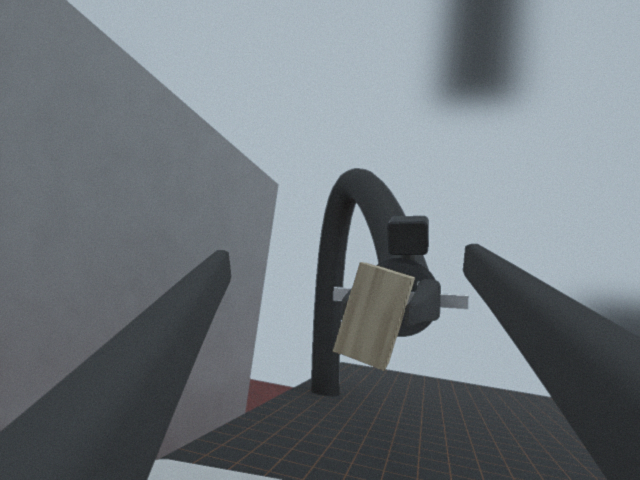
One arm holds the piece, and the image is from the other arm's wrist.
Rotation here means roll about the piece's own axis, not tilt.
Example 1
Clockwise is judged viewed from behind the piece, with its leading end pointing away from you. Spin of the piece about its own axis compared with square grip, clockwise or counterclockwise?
counterclockwise
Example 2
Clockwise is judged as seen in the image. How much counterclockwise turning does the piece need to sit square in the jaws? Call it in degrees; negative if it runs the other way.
15
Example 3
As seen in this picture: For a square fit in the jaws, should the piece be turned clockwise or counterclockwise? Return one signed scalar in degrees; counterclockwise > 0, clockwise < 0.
15
